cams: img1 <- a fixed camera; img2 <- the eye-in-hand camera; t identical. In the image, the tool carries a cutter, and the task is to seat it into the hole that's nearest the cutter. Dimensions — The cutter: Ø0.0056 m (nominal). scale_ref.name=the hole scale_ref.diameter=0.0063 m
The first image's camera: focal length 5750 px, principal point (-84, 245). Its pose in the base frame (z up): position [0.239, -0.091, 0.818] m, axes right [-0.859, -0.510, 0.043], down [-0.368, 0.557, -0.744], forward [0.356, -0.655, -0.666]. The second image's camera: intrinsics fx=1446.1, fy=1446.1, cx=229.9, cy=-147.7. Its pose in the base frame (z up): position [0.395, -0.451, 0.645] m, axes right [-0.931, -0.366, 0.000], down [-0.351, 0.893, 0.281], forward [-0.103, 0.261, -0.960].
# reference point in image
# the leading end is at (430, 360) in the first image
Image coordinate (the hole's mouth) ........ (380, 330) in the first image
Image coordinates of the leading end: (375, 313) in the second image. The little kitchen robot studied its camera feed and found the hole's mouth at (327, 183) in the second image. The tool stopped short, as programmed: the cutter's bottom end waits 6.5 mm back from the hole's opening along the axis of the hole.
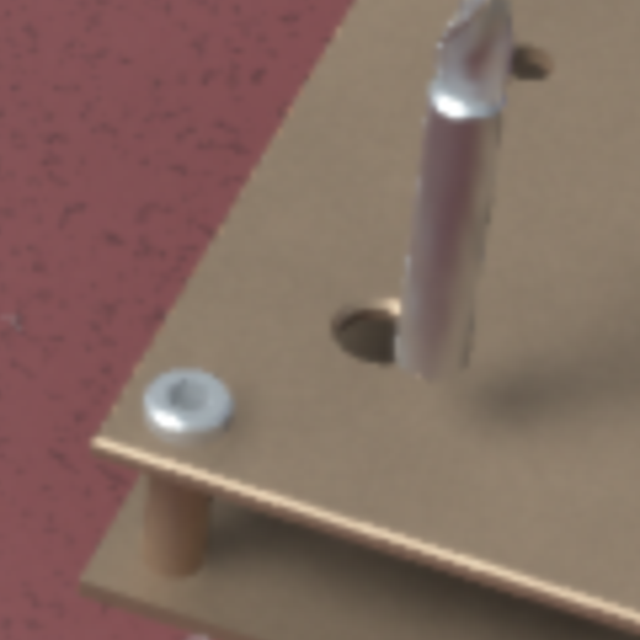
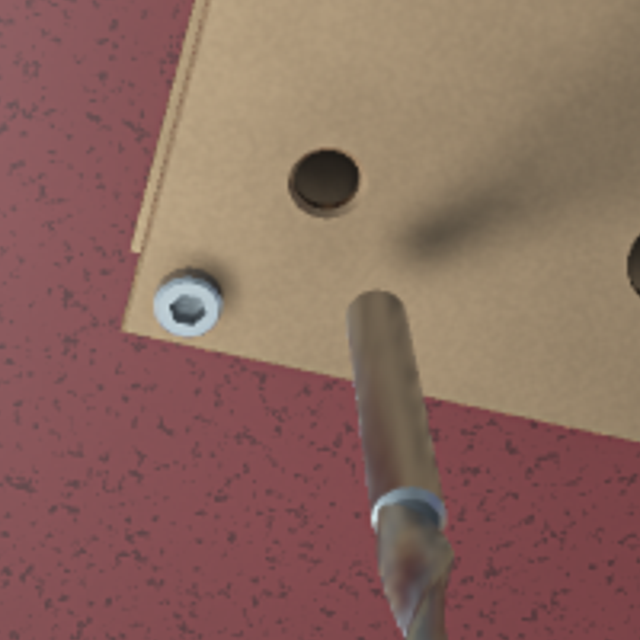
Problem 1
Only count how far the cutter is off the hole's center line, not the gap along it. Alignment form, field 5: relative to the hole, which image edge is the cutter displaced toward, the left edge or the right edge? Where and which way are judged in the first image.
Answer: Right edge
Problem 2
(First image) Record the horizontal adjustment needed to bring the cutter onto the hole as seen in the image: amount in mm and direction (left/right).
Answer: 4.1 mm left
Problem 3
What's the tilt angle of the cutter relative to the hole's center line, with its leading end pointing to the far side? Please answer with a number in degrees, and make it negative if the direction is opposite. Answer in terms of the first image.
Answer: 0
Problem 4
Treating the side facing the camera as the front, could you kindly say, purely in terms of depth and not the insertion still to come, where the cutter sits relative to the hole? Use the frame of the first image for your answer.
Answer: In front of it
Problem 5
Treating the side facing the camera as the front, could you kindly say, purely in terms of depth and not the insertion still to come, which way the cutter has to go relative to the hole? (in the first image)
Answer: Toward the back
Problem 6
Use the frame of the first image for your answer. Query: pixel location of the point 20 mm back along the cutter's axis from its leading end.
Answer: (459, 155)
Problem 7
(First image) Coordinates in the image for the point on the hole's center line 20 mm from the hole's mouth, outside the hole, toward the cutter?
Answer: (406, 131)
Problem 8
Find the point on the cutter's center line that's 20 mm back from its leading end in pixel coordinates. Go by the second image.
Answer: (400, 463)
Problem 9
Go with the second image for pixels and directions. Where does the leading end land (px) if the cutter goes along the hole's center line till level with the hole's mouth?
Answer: (369, 273)
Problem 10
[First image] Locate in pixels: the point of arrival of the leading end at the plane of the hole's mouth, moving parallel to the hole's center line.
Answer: (421, 424)
